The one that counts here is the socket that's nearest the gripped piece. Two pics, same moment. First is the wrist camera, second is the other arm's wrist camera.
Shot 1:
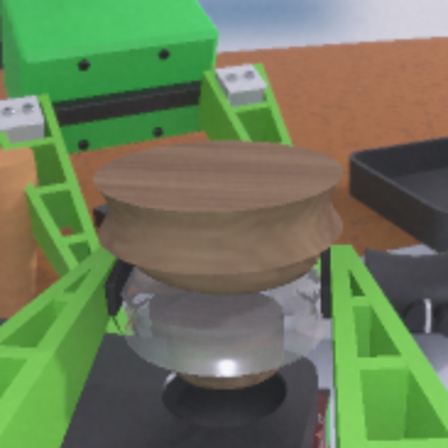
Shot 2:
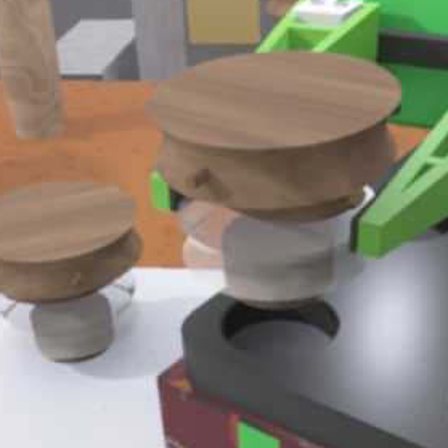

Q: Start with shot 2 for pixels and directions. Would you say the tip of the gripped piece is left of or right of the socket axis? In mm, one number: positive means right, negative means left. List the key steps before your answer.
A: Bottom at (278,279), socket at (279,321)
Gap along the axis ≈ 9.9 mm
Pushed straight in, it lands at (279,314)
Its miss has a component of 0.0 px left
Scale that way ≈ 4.17 px/mm
Offset = 0.0 / 4.17 = 0.0 mm
Answer: 0.0

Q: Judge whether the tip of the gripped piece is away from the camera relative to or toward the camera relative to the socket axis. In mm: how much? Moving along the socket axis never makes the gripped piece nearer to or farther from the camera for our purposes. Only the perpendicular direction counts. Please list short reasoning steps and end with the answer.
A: Shot 2: bottom at (278,279), socket at (279,321)
Shot 1: bottom at (226,360), socket at (224,389)
Let g be the gap along the axis, d the offset away from shot 2's camera, and s the offset to the right in shot 2
s ≈ 0.0 mm
In shot 2 it looks 9.9 mm out along the axis: 0.83 g + 0.56 d = 9.9
In shot 1 it looks 6.5 mm out along the axis: 0.82 g - 0.54 d - 0.19 s = 6.5
Solving: g = 9.9 mm, d = 3.0 mm
Answer: Away, 3.0 mm

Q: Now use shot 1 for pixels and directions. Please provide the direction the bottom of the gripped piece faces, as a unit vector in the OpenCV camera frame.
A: [0.01, 0.99, 0.17]

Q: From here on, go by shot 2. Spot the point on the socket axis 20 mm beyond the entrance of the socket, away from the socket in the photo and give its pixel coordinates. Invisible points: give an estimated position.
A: (278,247)

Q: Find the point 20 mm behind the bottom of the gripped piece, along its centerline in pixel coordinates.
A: (276,202)

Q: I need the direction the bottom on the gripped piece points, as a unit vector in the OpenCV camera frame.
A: [0.08, 0.76, 0.64]

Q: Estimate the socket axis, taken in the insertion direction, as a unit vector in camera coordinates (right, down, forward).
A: [0.05, 0.79, 0.61]

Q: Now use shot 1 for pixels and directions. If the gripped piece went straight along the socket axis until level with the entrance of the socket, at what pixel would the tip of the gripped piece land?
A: (229,396)
